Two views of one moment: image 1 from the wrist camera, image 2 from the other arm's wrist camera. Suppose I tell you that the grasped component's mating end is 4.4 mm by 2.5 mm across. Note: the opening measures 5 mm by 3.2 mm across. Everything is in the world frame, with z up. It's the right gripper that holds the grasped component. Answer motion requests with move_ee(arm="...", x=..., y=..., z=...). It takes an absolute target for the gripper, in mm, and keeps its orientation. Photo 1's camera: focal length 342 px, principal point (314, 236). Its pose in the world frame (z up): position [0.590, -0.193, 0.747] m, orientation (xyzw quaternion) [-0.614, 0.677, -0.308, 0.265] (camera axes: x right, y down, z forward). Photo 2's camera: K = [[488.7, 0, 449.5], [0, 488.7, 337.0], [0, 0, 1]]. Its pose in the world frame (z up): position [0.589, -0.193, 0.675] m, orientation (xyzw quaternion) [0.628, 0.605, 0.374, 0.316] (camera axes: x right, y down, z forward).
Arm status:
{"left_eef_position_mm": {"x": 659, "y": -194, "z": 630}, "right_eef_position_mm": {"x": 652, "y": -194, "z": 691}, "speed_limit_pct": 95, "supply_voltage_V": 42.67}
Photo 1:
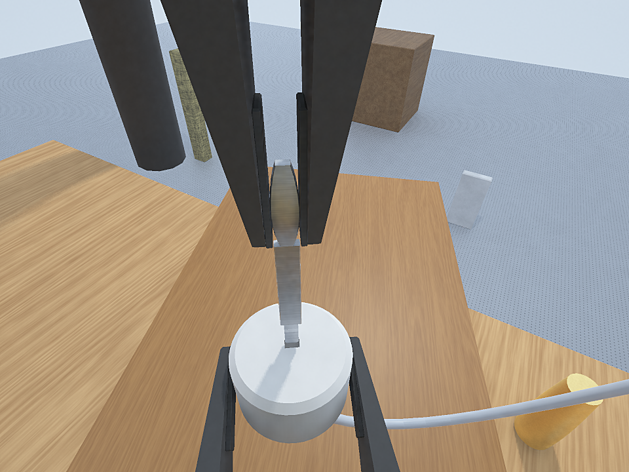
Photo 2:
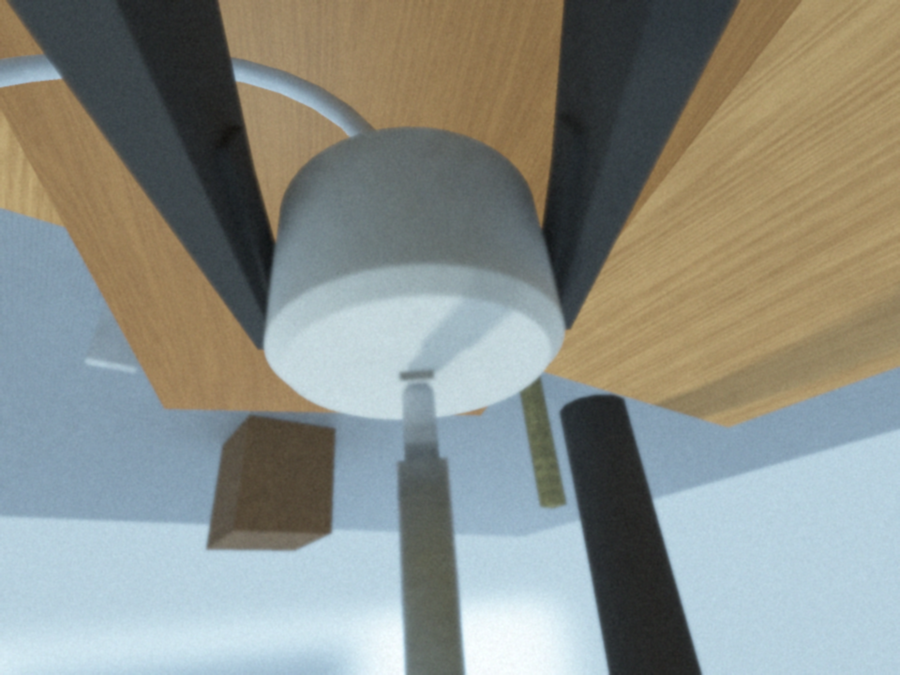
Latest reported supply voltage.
42.67 V
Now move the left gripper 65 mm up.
move_ee(arm="left", x=659, y=-194, z=695)
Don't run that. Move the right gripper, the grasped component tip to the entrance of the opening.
move_ee(arm="right", x=652, y=-194, z=690)
